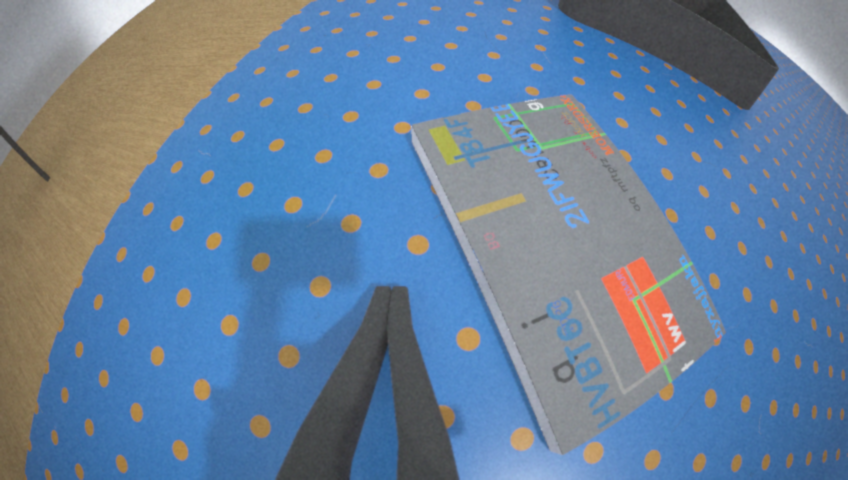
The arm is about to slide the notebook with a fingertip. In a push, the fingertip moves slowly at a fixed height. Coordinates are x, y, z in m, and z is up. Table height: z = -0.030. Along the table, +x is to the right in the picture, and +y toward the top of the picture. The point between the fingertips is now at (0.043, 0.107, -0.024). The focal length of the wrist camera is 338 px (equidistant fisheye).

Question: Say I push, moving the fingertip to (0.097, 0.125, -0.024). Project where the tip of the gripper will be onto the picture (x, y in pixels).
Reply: (534, 252)

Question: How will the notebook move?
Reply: It slides along with almost no turn.

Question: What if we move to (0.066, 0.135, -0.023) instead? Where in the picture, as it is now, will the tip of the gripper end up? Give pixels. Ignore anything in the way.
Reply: (453, 229)
